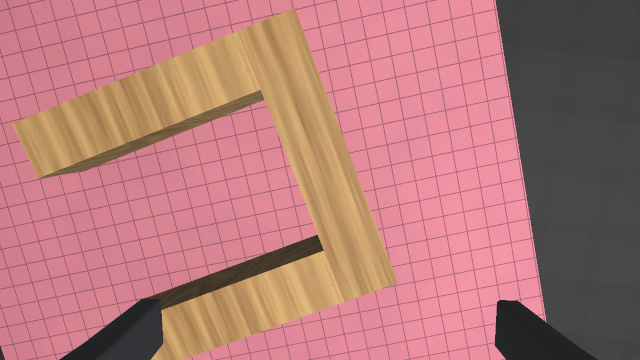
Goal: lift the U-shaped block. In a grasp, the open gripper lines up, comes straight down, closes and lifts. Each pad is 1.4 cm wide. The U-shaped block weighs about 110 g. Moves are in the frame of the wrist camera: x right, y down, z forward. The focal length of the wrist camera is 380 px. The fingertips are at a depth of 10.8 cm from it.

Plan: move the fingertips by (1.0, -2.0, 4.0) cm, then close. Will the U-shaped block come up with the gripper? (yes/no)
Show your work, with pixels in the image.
Open fingertips: (230, 234) and (473, 234)
Their height above the table: 2.5 cm
Way in: clear.
The fingers overlap it by 0.3 cm from their tips.
Width at the pads: 2.7 cm
Once gripped, the pads press on it about 20° from head-on.
Weight: about 110 g
Center of mass: (240, 189), 4.6 cm horizontally from the middle of where it's gripped
The pads can hold that.
Answer: yes

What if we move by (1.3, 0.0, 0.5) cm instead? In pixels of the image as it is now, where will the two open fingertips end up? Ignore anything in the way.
(213, 315) and (532, 317)

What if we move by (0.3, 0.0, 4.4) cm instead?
(214, 281) and (451, 282)

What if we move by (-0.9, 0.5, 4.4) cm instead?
(185, 294) and (422, 295)

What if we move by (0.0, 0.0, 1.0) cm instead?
(175, 310) and (480, 311)
